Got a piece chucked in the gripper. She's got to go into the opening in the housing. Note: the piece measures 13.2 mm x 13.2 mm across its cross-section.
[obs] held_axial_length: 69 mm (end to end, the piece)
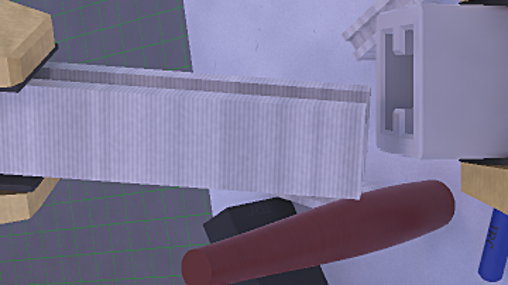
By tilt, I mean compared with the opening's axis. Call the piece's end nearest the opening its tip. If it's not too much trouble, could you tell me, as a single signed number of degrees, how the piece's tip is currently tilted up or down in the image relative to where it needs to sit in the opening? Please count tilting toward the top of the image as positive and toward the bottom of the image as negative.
-5°

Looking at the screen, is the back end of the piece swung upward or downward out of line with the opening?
upward

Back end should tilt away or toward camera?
toward

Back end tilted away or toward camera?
away

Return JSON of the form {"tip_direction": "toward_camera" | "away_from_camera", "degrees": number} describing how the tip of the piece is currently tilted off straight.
{"tip_direction": "toward_camera", "degrees": 18}

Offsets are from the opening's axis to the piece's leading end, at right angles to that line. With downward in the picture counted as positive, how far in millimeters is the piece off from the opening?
+8.7 mm
